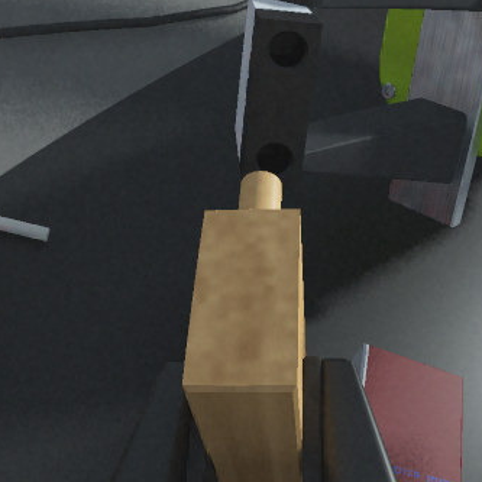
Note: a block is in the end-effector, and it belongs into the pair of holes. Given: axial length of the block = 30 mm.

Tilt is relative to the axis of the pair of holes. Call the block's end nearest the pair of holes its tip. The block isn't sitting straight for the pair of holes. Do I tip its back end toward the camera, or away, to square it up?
Toward
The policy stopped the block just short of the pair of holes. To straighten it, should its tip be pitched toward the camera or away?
Its tip should be pitched away from the camera.
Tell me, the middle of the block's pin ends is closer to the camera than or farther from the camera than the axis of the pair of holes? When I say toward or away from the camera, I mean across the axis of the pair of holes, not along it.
farther
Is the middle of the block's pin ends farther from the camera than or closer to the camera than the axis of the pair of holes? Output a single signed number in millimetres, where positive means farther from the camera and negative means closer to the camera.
6.3
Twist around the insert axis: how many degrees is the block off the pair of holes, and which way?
10°, counterclockwise
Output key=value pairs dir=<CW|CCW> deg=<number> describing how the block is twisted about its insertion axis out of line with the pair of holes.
dir=CCW deg=10
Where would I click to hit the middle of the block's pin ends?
(266, 237)
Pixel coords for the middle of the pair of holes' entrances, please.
(280, 107)
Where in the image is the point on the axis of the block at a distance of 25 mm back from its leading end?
(257, 419)
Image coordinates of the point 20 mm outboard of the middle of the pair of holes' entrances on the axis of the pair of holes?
(295, 149)
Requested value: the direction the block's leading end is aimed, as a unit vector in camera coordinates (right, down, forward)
[-0.02, -0.81, 0.59]
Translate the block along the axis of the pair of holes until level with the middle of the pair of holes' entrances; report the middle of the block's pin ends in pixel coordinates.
(251, 151)
